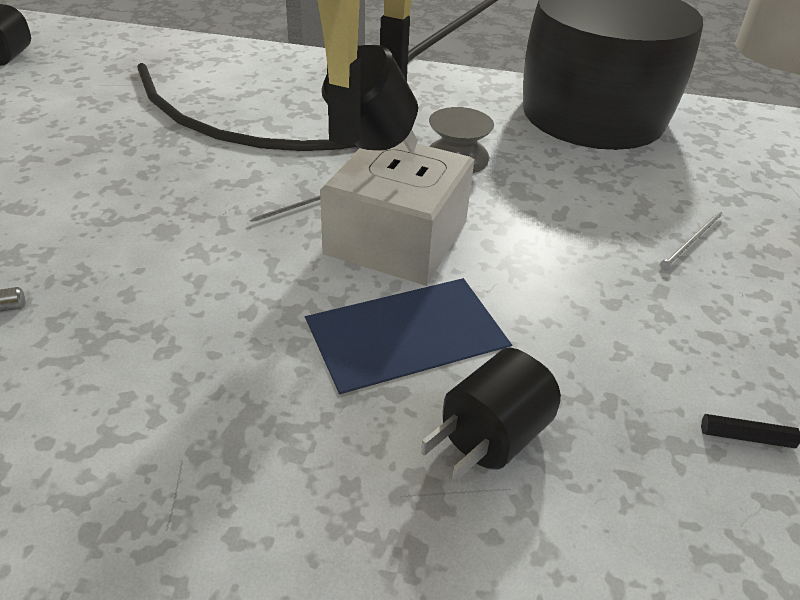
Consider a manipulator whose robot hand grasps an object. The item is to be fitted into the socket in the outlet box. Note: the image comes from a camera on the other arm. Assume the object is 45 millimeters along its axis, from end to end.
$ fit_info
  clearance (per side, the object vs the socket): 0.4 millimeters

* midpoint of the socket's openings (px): [407, 167]
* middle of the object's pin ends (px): [400, 146]
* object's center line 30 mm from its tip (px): [371, 99]
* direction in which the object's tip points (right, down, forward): [0.37, 0.41, 0.83]
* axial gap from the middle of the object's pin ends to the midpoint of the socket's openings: 9 mm
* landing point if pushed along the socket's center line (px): [399, 165]
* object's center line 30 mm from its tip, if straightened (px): [404, 76]
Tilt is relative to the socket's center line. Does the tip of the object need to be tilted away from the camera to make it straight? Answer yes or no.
no
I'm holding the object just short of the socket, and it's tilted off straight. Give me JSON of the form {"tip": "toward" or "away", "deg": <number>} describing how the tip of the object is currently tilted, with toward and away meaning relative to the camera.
{"tip": "away", "deg": 23}
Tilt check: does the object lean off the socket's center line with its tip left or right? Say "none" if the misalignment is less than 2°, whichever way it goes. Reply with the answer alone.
right
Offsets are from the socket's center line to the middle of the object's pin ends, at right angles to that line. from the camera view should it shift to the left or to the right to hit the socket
to the right
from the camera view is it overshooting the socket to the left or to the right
to the left
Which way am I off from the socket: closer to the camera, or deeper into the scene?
Deeper into the scene.
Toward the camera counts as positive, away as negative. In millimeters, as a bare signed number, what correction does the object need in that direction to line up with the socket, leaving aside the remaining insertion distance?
1
